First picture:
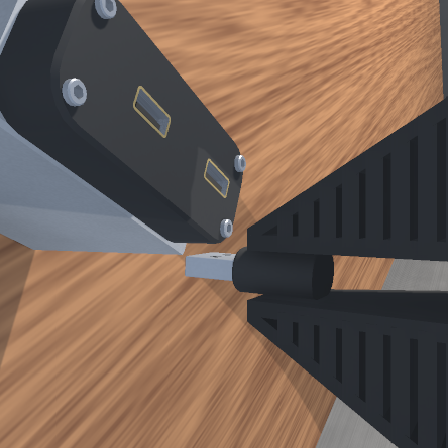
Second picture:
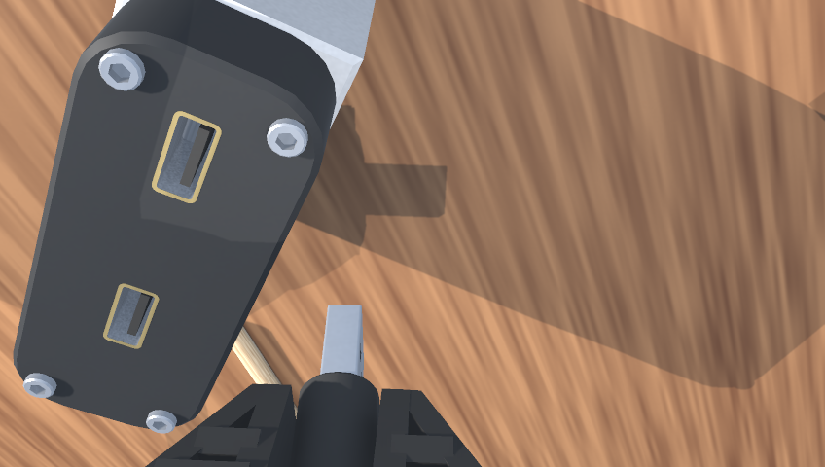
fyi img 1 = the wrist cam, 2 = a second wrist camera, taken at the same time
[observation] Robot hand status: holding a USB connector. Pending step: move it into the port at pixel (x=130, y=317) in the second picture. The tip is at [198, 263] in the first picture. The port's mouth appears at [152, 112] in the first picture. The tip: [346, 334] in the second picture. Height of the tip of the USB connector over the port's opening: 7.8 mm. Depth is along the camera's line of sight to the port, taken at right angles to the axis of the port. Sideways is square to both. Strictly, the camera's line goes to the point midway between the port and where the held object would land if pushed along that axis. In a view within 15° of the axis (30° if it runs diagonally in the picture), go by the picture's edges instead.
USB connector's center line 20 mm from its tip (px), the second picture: [335, 463]
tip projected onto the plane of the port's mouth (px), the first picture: [169, 262]
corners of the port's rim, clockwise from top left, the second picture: [123, 285], [155, 296], [136, 346], [106, 336]
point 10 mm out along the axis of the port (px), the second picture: [106, 368]

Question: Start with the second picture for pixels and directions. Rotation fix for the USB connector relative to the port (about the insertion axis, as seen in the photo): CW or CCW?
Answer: CW

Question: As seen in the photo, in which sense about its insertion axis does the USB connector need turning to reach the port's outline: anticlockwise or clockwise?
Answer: clockwise
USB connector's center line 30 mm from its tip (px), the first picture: [323, 274]
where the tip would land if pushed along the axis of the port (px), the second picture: [352, 294]
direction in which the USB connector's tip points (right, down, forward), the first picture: [-0.93, -0.05, 0.35]

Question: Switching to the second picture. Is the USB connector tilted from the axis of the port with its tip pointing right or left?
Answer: left

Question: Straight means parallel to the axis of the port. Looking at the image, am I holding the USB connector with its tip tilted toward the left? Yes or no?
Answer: Yes
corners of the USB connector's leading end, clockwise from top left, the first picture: [184, 255], [212, 251], [211, 270], [184, 276]

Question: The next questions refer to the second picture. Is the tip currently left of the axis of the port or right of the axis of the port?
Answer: right

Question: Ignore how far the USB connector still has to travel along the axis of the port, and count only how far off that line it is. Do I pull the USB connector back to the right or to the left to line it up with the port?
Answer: left

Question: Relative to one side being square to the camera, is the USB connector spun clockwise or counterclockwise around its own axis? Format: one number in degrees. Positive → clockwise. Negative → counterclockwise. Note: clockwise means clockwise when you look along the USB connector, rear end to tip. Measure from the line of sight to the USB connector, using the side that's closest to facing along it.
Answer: -5

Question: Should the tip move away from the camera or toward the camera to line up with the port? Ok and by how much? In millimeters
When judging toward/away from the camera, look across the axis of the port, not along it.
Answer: away, 17.2 mm
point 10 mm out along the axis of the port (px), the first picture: [192, 110]
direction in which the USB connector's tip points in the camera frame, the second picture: [-0.01, -0.63, 0.78]

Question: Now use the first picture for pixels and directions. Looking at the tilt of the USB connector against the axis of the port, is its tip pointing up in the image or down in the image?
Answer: up
